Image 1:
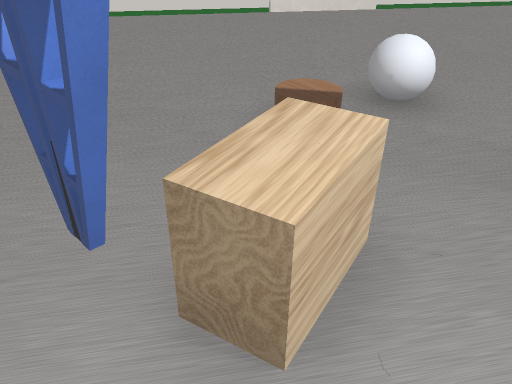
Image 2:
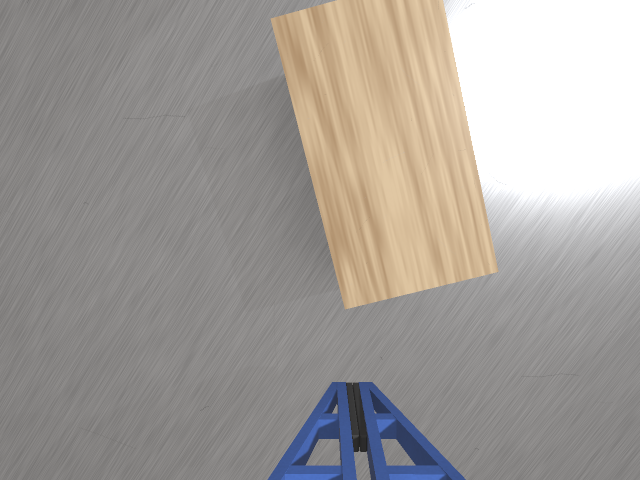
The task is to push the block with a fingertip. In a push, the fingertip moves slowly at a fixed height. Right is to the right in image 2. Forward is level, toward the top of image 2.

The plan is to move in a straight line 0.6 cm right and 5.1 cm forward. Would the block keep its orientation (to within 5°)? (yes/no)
yes

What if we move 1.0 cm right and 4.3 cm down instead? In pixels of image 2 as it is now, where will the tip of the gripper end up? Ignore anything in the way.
(368, 345)

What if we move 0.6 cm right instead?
(368, 388)
